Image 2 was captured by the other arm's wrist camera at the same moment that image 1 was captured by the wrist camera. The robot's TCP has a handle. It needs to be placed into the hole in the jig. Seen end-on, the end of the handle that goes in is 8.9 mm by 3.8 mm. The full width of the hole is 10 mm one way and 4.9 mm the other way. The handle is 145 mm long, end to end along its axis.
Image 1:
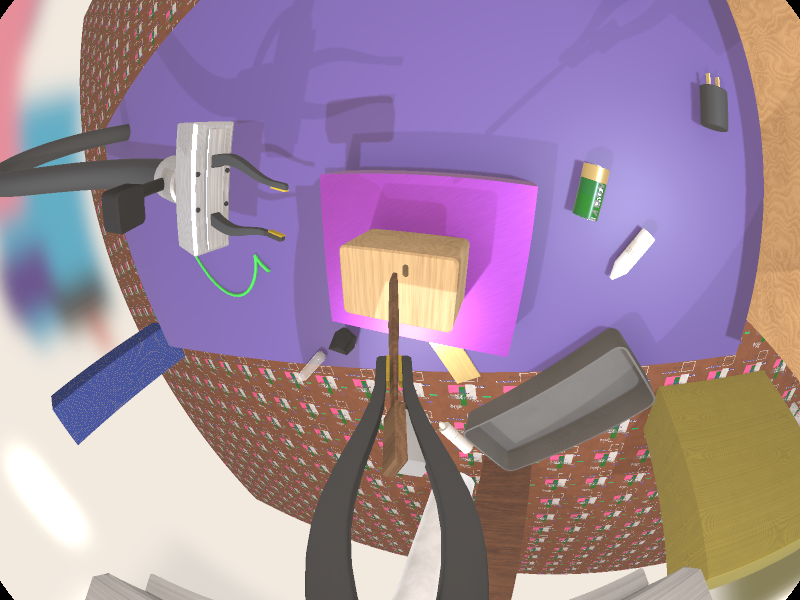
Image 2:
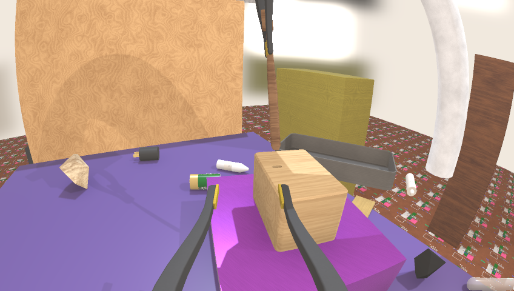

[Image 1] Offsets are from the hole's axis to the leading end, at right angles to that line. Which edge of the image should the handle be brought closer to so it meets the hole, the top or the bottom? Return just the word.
bottom
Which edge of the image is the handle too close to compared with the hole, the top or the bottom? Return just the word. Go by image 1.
top
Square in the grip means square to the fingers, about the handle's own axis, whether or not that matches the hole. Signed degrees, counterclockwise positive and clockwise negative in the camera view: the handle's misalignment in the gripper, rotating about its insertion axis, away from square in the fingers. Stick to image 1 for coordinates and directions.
-22°
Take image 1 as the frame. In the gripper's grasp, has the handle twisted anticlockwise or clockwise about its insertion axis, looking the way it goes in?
Clockwise
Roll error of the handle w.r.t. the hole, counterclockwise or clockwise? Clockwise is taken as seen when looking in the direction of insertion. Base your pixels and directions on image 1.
Clockwise
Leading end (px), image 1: (393, 275)
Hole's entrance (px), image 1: (405, 270)
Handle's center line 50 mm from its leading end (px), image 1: (393, 312)
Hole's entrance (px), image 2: (276, 166)
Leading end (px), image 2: (276, 150)
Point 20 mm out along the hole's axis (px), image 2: (278, 147)
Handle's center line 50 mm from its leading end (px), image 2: (272, 96)
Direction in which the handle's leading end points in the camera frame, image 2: [0.05, 1.00, 0.00]
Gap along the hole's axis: 19 mm
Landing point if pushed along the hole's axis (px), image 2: (274, 168)
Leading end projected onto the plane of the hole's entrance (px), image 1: (402, 266)
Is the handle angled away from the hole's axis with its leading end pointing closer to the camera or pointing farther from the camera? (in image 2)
Closer
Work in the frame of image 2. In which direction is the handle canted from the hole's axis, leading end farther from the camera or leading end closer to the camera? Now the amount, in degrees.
Closer, 20 deg
